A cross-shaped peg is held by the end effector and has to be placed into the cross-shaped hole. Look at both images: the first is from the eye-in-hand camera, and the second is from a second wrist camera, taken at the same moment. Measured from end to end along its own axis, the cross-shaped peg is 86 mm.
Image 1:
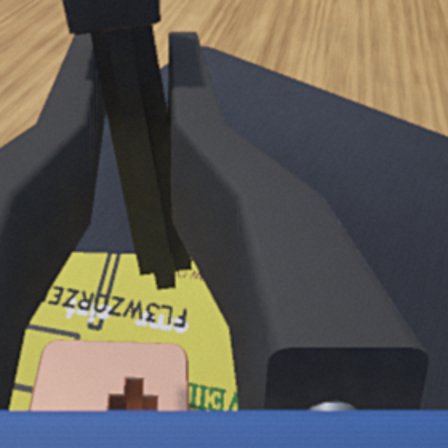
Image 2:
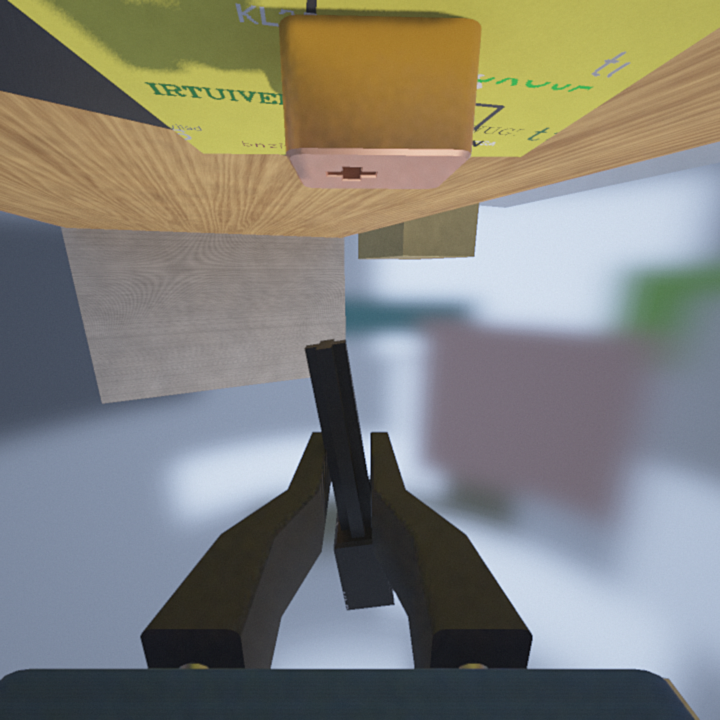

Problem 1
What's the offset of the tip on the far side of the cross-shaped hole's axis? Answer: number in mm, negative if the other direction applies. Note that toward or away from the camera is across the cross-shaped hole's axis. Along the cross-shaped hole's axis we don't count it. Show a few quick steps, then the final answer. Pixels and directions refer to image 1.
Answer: Image 1: tip at (165, 264), cross-shaped hole at (132, 406)
Image 2: tip at (325, 343), cross-shaped hole at (351, 174)
Let g be the gap along the axis, d the offset away from image 1's camera, and s the offset to the right in image 1
s ≈ 7.4 mm
In image 1 it looks 21.6 mm out along the axis: 0.51 g + 0.86 d - 0.04 s = 21.6
In image 2 it looks 39.9 mm out along the axis: 0.97 g + 0.24 d + 0.01 s = 39.9
Solving: g = 40.7 mm, d = 1.3 mm
Answer: 1.3
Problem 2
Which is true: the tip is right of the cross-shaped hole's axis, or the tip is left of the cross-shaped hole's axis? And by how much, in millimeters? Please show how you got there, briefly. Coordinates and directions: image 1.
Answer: Tip at (165, 264), cross-shaped hole at (132, 406)
Gap along the axis ≈ 40.8 mm
Pushed straight in, it lands at (164, 400)
Its miss has a component of 31.9 px right
Scale that way ≈ 4.31 px/mm
Offset = 31.9 / 4.31 = 7.4 mm
Answer: Right, 7.4 mm
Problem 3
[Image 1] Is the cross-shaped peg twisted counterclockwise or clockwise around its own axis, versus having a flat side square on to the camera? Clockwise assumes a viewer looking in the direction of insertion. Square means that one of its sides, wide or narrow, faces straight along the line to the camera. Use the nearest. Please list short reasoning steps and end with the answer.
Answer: Across its tip, its midline runs from (139, 267) to (191, 261)
Square to the camera, that would run from (140, 270) to (191, 257)
So it's rolled about 8° clockwise
Answer: Clockwise
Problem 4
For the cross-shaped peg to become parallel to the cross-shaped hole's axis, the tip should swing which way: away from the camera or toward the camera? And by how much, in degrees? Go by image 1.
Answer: 0 degrees
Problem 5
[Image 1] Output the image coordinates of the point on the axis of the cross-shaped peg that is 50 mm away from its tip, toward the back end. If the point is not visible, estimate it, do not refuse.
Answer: (127, 57)
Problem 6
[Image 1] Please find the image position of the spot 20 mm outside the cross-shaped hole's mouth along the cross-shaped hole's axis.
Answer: (131, 342)
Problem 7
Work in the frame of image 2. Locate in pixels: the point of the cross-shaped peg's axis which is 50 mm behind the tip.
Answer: (354, 498)
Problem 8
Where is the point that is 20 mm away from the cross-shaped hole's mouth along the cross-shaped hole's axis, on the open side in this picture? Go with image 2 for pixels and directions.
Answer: (352, 263)
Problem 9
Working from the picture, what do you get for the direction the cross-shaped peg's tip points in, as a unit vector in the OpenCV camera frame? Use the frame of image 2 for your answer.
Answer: [-0.15, -0.95, -0.26]
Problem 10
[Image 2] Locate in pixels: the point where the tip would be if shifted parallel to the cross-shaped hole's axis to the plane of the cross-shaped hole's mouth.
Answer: (320, 175)
